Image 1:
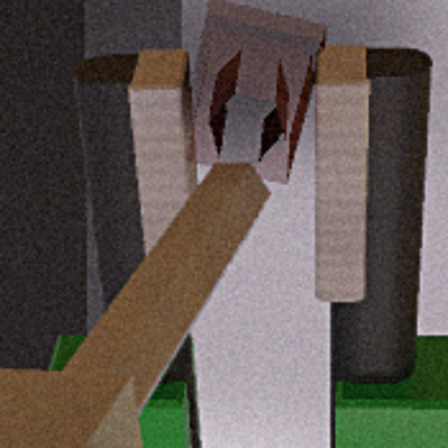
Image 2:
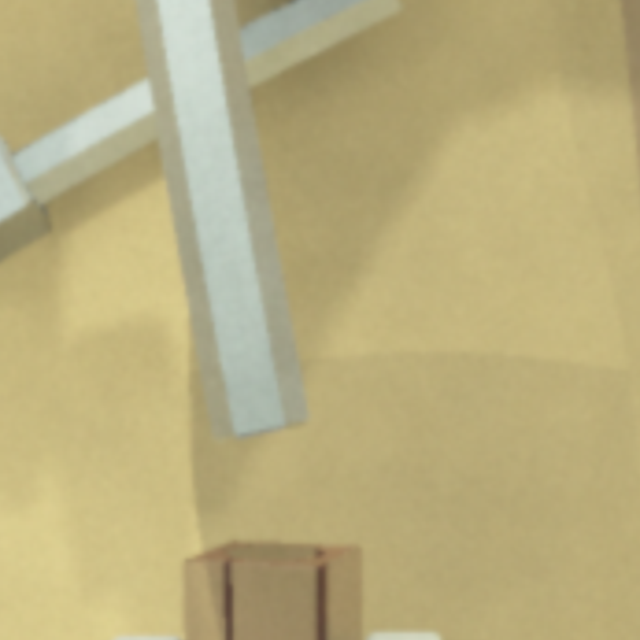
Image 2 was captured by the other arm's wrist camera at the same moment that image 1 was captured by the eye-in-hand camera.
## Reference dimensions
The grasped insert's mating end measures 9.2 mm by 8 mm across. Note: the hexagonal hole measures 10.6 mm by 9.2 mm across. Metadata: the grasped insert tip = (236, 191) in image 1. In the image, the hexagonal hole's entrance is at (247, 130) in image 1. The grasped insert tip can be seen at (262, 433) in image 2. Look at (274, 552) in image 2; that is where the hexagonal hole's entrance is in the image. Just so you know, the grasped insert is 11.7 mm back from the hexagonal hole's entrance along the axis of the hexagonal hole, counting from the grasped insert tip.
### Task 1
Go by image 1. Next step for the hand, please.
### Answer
Swing the grasped insert's back end 12 deg to the right, pivoting on its tip. Turn it 19 deg clockwise, as seen from its back end. Shift the grasped insert 3.3 mm nearer to the camera. Then slide it straight in.
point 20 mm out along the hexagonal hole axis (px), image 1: (238, 196)
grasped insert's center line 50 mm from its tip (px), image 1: (108, 384)
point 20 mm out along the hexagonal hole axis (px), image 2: (274, 344)
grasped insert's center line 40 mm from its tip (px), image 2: (188, 22)
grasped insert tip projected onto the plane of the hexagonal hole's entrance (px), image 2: (263, 557)
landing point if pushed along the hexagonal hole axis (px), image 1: (241, 153)

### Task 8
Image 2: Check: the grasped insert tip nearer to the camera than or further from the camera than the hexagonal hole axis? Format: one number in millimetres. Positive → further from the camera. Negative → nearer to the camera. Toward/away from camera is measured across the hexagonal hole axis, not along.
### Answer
-3.1

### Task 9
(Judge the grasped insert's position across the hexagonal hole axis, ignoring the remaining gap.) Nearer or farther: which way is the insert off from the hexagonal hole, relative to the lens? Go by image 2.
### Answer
Nearer
